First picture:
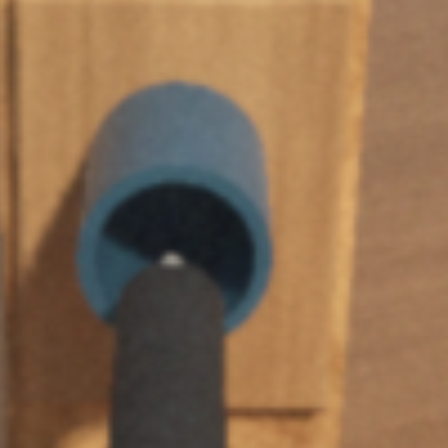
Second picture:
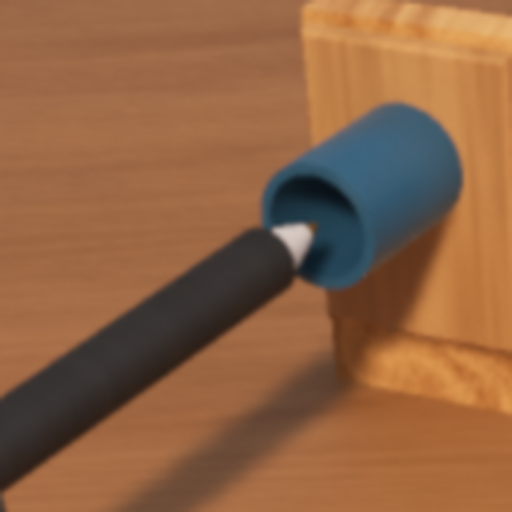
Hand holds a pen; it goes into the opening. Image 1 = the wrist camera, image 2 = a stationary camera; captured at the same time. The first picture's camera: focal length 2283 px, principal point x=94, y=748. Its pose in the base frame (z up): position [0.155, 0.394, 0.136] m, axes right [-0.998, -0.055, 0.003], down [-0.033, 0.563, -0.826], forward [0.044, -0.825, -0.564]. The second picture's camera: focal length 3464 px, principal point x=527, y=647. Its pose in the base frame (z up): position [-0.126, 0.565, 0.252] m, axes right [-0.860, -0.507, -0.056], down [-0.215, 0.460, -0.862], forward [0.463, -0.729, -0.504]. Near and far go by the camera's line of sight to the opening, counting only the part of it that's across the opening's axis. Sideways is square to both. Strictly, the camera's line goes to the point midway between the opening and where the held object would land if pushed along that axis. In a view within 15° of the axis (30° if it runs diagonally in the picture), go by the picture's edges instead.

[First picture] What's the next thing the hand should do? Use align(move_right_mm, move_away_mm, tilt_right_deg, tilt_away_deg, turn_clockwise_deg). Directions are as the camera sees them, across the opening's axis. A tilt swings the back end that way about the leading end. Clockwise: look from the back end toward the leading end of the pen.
align(0.3, 0.0, 0, 0, 0)
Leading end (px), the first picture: x=171, y=260
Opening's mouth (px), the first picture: x=174, y=259
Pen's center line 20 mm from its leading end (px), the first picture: x=169, y=339
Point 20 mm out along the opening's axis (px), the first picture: x=173, y=339
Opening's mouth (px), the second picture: x=317, y=226
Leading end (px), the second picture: x=314, y=226
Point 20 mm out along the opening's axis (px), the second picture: x=244, y=277
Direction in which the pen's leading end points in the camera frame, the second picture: [0.49, -0.46, 0.74]
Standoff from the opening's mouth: 0 mm
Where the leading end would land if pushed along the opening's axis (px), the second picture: x=315, y=226
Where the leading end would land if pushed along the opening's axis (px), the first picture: x=171, y=259
